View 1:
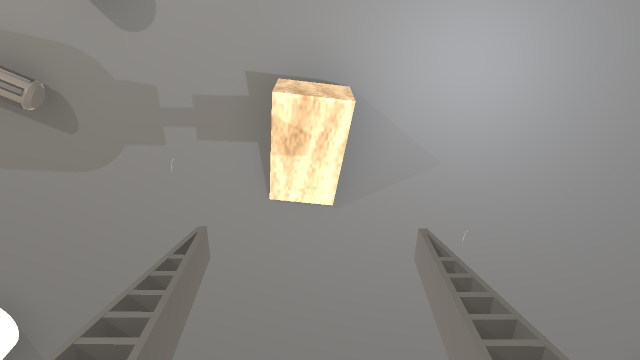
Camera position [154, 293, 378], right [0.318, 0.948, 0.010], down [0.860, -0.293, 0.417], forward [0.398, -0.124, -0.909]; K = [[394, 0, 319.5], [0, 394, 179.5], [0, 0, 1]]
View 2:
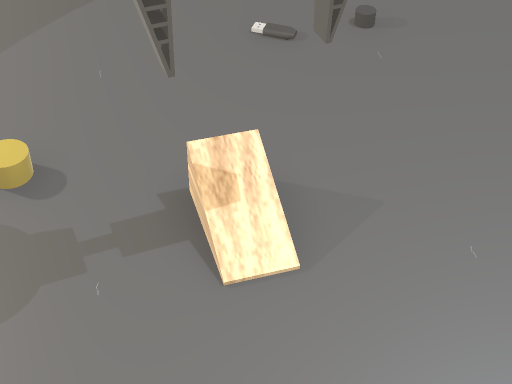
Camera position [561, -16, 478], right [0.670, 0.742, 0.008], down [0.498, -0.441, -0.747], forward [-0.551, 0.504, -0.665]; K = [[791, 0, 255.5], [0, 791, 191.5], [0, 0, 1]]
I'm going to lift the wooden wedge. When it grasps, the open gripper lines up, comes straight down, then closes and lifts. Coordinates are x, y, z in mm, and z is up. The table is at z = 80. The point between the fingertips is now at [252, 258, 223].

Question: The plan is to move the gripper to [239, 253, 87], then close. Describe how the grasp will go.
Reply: It's held firmly, and lifts cleanly.
